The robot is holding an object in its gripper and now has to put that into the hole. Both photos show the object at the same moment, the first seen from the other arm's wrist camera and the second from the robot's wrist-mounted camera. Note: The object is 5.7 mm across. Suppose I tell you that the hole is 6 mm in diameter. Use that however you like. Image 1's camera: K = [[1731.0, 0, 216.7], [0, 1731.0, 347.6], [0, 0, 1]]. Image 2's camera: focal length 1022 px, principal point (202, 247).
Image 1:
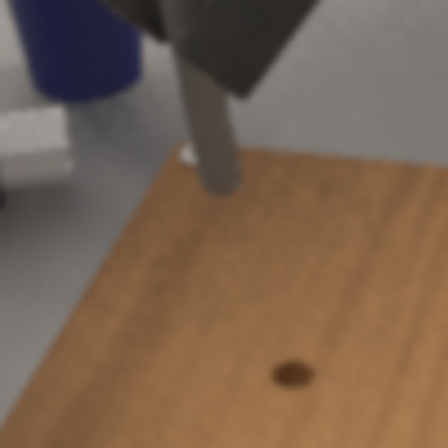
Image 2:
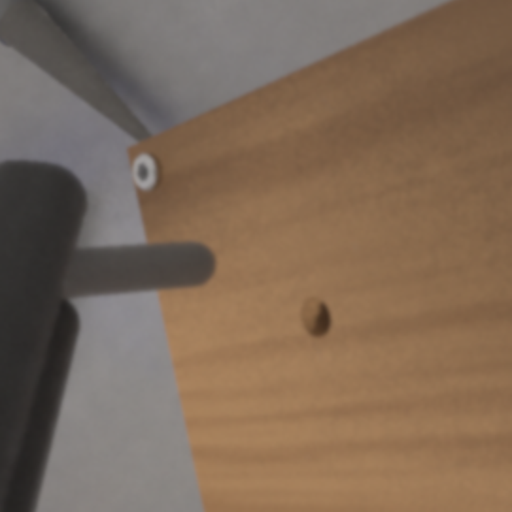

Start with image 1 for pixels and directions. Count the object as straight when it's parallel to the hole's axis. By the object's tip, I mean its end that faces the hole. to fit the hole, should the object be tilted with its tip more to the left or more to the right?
left

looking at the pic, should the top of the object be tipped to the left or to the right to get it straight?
right

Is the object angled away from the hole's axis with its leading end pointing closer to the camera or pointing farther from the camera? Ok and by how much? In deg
1.5 deg farther

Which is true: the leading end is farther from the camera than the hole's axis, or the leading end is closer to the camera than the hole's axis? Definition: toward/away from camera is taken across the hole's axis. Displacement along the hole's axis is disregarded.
Farther
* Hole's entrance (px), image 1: (292, 374)
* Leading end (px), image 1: (224, 193)
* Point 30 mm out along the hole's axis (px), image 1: (279, 183)
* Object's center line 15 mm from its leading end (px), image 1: (203, 94)
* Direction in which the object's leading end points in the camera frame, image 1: [0.17, 0.76, 0.62]
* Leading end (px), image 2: (211, 262)
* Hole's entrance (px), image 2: (315, 317)
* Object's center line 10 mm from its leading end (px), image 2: (143, 267)
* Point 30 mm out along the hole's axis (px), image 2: (150, 357)
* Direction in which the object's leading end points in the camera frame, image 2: [0.81, -0.05, 0.59]
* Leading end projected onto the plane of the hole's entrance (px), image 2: (335, 241)
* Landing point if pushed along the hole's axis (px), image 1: (237, 334)

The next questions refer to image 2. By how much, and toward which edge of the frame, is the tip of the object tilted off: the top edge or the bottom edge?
4.7° toward the bottom edge

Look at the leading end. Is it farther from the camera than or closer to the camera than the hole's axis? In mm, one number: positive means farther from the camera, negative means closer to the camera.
-6.9

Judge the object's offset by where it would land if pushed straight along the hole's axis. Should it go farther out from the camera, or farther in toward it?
Farther out from the camera, 6.9 mm.
